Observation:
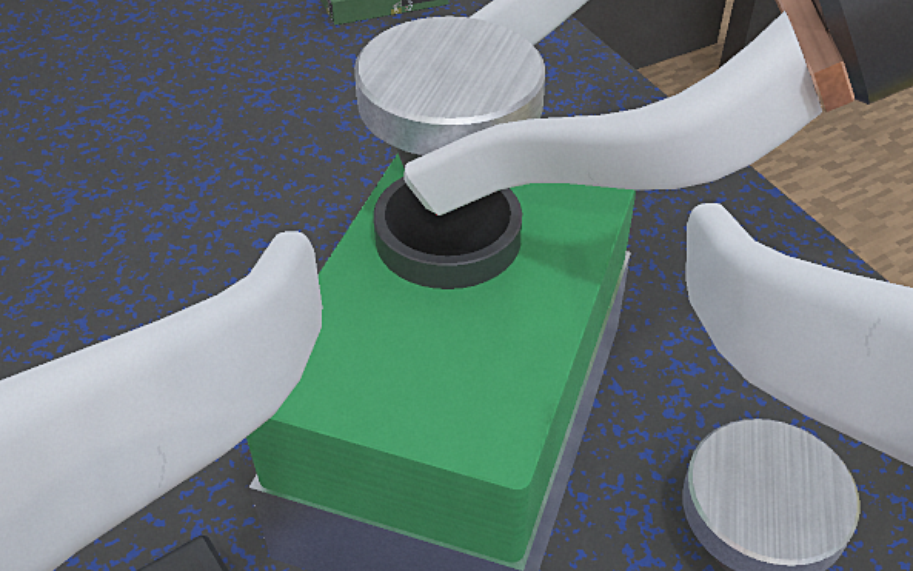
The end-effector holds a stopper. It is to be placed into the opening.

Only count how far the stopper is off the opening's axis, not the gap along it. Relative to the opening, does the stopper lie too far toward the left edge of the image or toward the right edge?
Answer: It lies too far toward the right edge.

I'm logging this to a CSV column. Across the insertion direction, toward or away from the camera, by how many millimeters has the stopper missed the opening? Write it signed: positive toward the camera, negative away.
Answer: -7.1

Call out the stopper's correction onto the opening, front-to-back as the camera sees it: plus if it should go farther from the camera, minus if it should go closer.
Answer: -7.1 mm
